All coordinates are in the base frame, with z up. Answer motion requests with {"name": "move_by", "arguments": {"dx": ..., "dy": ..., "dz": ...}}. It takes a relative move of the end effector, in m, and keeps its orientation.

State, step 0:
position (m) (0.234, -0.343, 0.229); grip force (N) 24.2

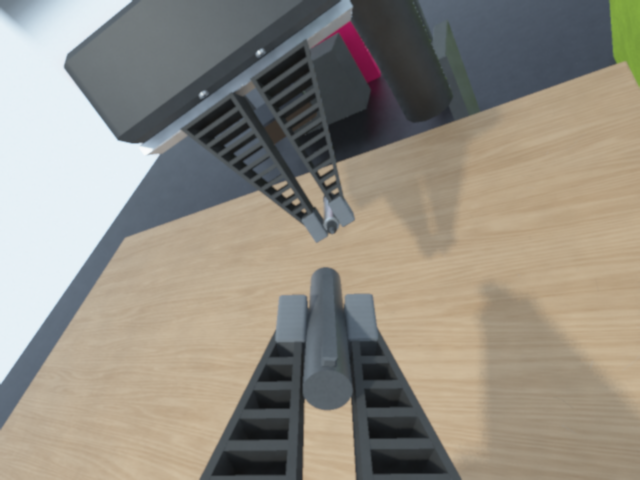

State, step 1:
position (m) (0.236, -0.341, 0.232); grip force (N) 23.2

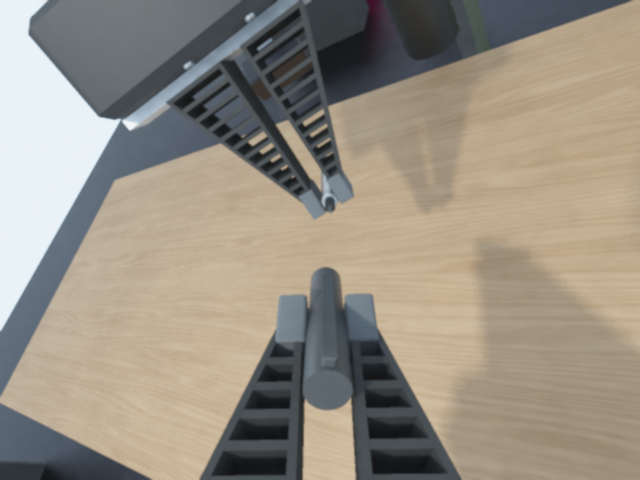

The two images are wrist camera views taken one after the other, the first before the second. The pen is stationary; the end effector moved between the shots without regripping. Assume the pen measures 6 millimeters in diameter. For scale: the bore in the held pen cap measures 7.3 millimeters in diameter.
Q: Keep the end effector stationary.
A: {"name": "move_by", "arguments": {"dx": 0.000, "dy": 0.000, "dz": 0.000}}
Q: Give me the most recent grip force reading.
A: 23.2 N
